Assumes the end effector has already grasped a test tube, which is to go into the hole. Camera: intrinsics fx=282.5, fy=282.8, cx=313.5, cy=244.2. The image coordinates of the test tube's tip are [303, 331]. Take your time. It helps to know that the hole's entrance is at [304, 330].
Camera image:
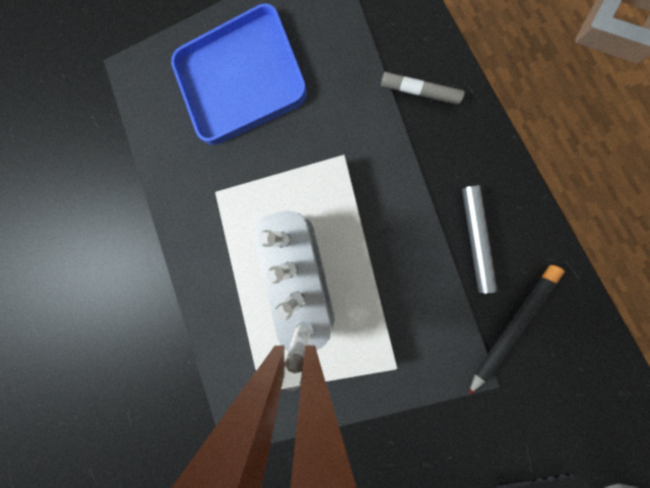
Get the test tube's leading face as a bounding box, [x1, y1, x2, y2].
[296, 324, 309, 337]
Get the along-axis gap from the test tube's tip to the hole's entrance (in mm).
1 mm
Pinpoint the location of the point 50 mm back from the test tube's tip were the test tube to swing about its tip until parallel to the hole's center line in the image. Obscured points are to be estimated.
[286, 357]
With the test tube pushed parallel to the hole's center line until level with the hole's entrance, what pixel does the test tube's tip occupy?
[303, 330]
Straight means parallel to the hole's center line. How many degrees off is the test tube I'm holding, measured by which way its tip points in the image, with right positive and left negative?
-6°
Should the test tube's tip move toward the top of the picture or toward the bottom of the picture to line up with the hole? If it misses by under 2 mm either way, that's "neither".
neither
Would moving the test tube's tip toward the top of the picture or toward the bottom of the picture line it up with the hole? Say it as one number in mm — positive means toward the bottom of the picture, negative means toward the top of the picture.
-1
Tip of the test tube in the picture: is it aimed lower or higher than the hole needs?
higher
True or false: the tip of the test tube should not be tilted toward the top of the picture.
True
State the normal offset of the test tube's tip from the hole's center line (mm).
1 mm
